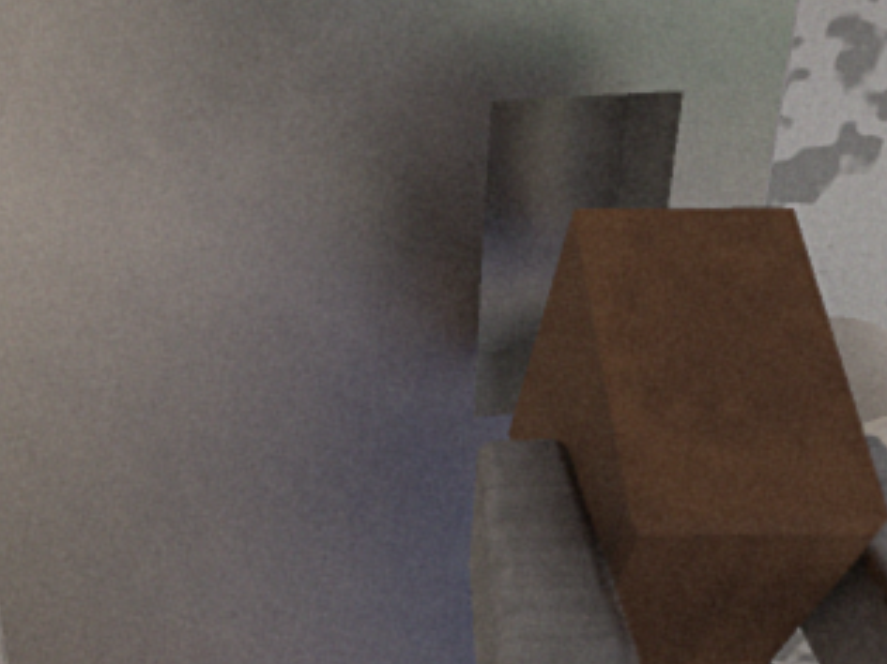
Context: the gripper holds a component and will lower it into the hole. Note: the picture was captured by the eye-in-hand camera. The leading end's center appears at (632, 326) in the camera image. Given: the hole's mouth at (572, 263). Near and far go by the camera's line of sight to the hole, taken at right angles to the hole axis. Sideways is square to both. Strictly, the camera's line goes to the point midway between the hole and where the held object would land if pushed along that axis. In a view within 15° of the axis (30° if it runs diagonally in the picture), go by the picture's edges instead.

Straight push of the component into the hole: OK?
Not yet. Swing the component's rear end 18 degrees to the right and 20 degrees nearer to the camera, pivoting on its leading end. Shift the component 0.0013 m to the left. Then guide it straight in.
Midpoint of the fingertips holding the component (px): (670, 508)
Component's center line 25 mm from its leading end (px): (688, 596)
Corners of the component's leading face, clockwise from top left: (579, 208), (778, 207), (675, 420), (516, 421)
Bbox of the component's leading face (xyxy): [516, 207, 778, 421]
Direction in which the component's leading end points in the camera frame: [-0.01, -0.82, 0.57]
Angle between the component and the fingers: 25 degrees
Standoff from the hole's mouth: 0.0146 m
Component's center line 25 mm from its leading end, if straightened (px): (750, 493)
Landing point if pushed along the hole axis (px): (583, 255)
